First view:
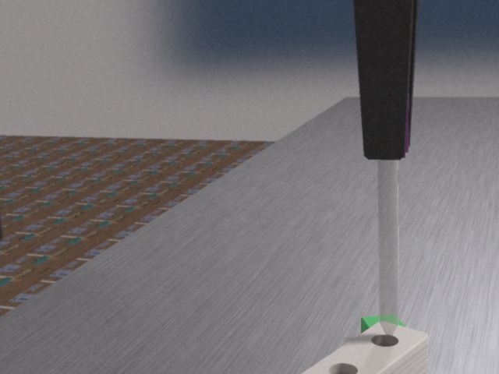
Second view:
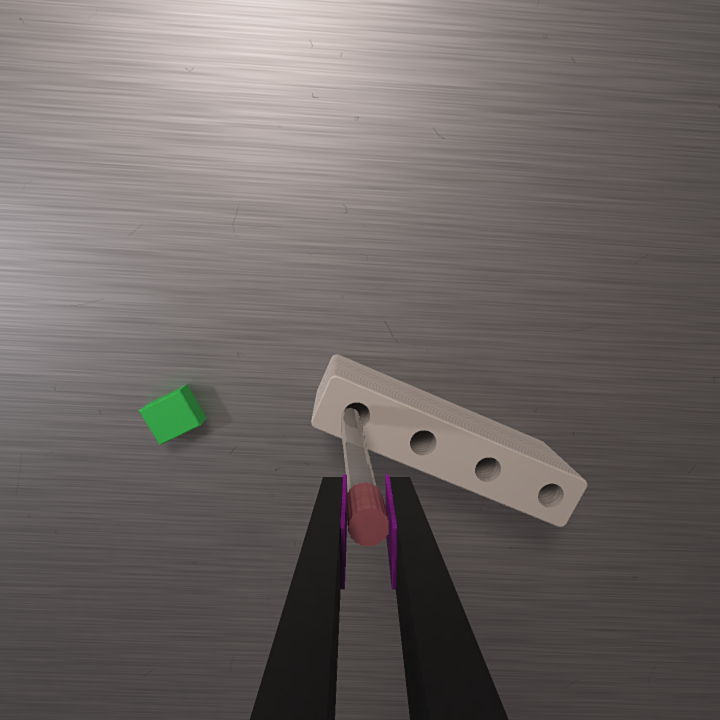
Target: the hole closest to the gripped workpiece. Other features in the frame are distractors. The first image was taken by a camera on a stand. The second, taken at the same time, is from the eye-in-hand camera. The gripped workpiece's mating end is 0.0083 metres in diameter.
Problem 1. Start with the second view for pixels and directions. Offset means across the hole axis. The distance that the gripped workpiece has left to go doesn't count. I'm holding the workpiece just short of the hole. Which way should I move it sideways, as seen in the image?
Right.
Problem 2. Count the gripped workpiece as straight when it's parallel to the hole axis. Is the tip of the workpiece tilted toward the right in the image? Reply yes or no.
no
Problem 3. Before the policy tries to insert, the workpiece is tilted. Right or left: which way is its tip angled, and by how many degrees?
Left, 2 degrees
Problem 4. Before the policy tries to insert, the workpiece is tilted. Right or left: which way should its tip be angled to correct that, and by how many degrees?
Right, 2 degrees
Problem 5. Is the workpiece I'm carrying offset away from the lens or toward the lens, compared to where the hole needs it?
It's offset toward the lens.
